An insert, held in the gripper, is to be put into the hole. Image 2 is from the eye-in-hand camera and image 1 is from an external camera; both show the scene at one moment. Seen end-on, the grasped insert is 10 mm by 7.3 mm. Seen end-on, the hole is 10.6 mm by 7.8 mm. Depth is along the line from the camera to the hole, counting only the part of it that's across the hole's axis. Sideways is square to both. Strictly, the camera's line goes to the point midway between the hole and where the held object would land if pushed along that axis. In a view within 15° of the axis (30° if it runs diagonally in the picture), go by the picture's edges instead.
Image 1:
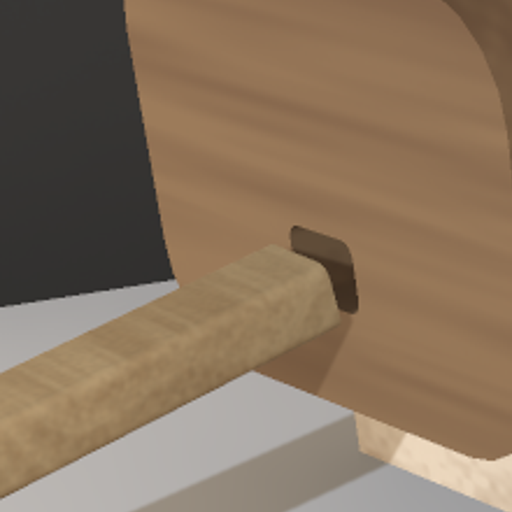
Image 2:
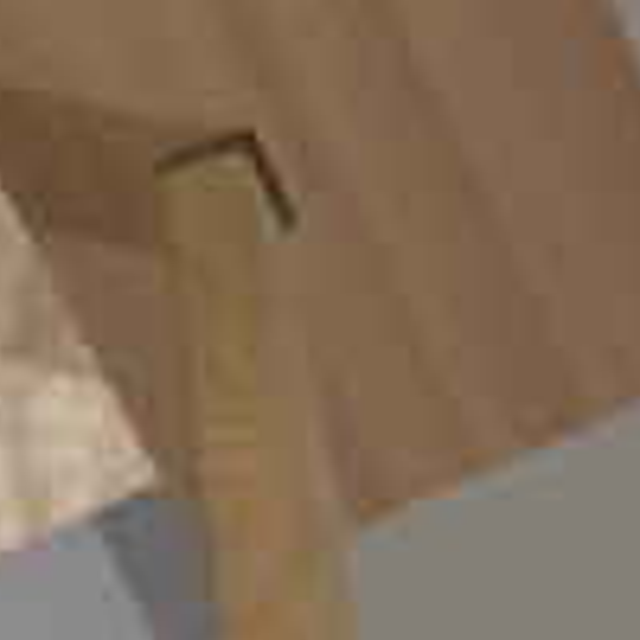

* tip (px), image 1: (304, 285)
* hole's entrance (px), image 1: (324, 269)
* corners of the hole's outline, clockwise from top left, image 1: (287, 222), (350, 243), (361, 317), (299, 295)
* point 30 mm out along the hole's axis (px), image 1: (43, 356)
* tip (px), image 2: (222, 214)
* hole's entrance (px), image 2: (227, 195)
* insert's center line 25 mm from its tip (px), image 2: (251, 397)
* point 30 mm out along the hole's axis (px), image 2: (324, 389)
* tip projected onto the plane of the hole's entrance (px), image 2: (215, 200)
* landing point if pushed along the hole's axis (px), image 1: (325, 278)
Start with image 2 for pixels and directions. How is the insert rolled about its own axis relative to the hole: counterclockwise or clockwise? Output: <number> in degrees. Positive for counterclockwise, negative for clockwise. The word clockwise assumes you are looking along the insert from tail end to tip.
-3
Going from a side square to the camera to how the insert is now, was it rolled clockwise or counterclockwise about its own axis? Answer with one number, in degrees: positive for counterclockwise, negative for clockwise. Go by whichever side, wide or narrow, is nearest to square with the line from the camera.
13
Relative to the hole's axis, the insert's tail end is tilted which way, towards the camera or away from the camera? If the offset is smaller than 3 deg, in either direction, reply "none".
none
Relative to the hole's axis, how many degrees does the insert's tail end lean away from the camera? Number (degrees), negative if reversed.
0
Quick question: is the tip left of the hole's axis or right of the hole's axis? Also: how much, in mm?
1 mm left
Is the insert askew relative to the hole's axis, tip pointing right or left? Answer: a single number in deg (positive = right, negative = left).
9
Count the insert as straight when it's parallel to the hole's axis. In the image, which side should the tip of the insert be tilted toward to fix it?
Left
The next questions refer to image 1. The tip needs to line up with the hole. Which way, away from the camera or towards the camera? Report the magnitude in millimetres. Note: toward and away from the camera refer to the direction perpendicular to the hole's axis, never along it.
0 mm
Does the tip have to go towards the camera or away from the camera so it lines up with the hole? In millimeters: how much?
0 mm
